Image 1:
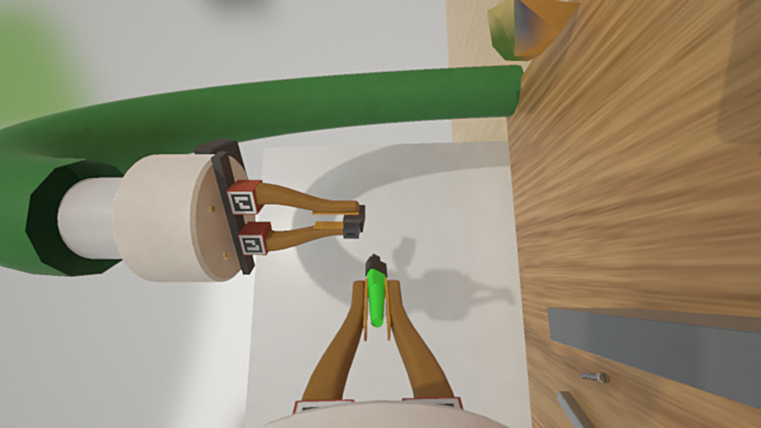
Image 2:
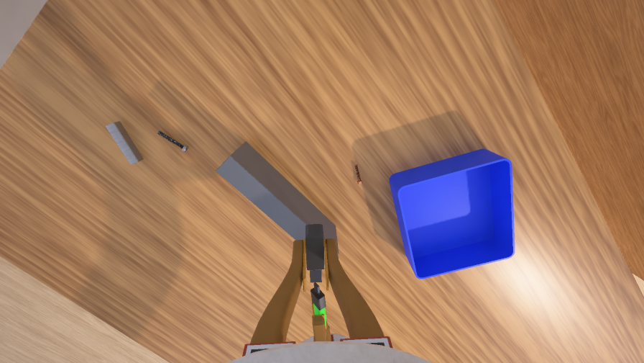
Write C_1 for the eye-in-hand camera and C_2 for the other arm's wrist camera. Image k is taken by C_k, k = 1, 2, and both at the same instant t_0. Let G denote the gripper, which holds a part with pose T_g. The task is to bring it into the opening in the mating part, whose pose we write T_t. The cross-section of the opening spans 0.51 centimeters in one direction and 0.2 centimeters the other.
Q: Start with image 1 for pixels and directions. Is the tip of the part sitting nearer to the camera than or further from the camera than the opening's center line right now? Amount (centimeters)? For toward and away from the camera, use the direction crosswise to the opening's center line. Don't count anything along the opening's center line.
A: nearer, 0.31 cm
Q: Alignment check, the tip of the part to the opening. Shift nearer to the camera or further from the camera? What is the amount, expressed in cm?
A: further, 0.31 cm
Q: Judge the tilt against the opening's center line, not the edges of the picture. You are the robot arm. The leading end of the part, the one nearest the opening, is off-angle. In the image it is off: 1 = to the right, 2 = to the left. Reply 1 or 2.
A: 2
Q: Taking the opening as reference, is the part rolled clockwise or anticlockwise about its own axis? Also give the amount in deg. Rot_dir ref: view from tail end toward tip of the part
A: Can't tell exactly from this view: somewhere between 36 degrees clockwise and 5 degrees clockwise. A closer look or another angle would help.
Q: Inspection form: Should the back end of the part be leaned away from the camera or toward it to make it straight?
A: The back end should be leaned 5° away from the camera.
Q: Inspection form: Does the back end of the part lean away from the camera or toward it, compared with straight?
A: The back end leans 5° toward the camera.
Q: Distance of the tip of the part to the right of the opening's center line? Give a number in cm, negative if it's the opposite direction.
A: 1.65
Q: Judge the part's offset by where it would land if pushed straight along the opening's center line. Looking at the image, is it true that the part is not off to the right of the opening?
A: No
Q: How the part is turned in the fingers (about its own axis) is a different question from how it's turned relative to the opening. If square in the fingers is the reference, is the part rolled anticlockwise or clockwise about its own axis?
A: clockwise
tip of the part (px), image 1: [376, 256]
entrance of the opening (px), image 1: [350, 234]
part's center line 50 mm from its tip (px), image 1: [377, 321]
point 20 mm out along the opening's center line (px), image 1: [346, 253]
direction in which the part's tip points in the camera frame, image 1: [-0.02, -0.41, 0.91]
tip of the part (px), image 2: [316, 284]
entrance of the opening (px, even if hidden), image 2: [315, 276]
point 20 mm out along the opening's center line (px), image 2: [316, 302]
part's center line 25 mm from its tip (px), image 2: [319, 309]
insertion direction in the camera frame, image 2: [-0.02, -0.93, -0.38]
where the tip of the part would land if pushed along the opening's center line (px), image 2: [315, 258]
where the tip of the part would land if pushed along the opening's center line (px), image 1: [378, 234]
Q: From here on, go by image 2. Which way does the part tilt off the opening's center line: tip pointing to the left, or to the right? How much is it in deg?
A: left, 4 degrees
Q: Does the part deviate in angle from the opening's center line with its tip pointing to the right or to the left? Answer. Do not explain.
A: left
